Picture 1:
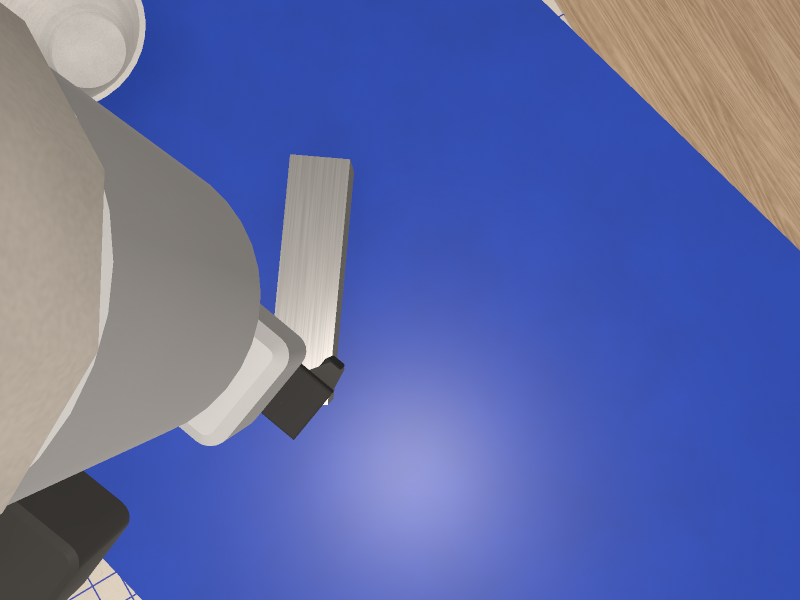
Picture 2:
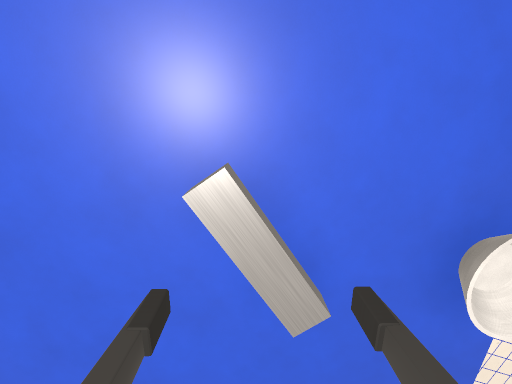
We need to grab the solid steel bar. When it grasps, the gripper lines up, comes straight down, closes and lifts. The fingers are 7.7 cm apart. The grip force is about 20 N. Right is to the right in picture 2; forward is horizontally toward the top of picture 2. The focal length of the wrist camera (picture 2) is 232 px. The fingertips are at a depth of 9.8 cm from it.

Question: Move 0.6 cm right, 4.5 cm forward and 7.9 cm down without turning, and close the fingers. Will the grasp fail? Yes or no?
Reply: Yes

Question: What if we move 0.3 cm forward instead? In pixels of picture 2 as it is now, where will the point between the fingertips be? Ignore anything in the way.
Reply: [262, 293]

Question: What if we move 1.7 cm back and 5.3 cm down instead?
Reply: [257, 266]
